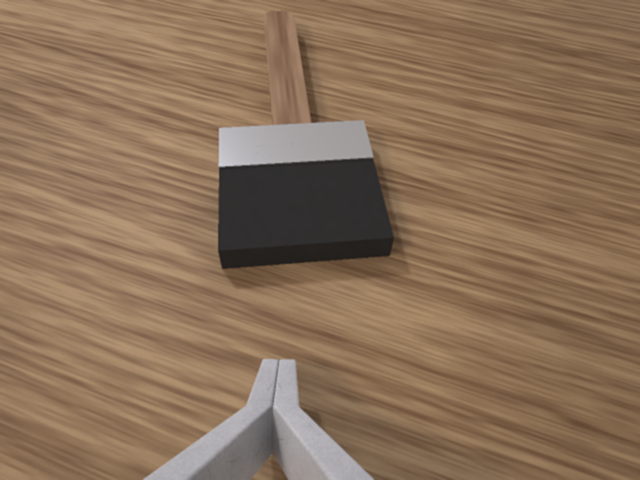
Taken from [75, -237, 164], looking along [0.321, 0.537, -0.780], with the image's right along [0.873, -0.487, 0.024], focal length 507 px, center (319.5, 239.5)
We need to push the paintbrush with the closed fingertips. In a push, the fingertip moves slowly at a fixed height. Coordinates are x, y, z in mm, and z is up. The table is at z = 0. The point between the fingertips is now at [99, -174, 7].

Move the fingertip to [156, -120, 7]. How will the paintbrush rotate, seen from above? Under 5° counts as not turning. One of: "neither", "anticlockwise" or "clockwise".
anticlockwise
